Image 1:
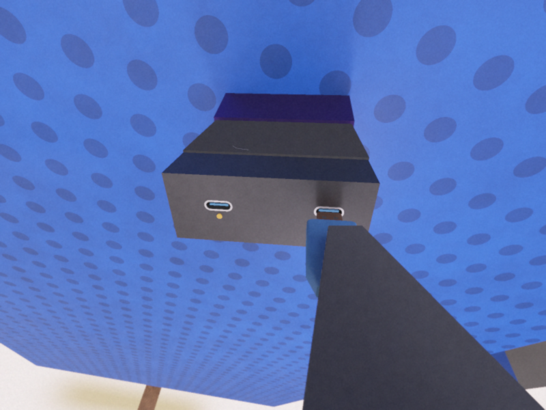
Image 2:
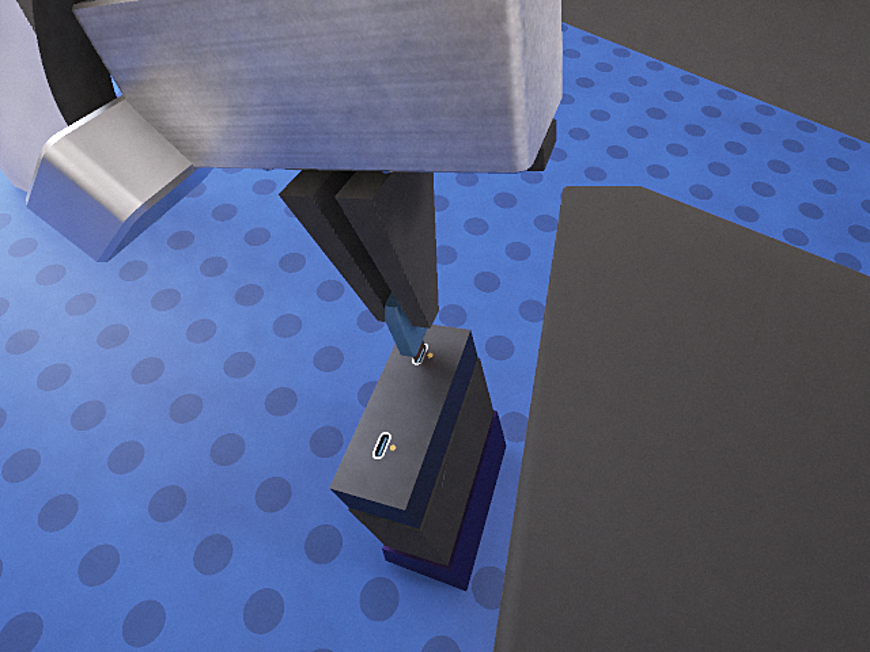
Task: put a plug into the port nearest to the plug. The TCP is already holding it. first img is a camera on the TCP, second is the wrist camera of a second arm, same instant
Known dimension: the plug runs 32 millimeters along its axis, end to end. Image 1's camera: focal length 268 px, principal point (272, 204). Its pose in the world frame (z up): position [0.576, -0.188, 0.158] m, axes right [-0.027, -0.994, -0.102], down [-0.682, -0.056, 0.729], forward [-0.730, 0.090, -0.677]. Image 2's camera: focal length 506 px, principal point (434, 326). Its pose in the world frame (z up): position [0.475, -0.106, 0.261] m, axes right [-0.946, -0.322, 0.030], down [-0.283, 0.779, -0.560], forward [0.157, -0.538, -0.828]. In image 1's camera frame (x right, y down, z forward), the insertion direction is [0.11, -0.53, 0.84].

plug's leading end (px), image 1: (328, 215)
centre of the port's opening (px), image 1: (328, 212)
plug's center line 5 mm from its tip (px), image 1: (330, 224)
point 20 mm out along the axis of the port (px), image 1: (334, 252)
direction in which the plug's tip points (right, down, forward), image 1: [0.11, -0.53, 0.84]
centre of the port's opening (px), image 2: (420, 353)
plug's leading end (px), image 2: (419, 351)
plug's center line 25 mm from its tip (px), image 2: (401, 309)
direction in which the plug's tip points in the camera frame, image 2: [0.21, 0.61, 0.76]
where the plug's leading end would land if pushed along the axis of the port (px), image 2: (420, 354)
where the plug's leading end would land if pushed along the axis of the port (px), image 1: (328, 212)
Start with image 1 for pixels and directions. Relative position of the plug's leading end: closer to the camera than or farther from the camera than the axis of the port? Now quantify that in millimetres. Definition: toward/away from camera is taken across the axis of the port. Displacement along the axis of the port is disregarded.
0.0 mm
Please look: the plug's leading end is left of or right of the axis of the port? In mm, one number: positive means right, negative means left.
-0.1
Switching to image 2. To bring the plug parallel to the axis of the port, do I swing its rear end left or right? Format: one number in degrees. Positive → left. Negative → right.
0
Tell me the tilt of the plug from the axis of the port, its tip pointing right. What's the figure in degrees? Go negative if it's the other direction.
0
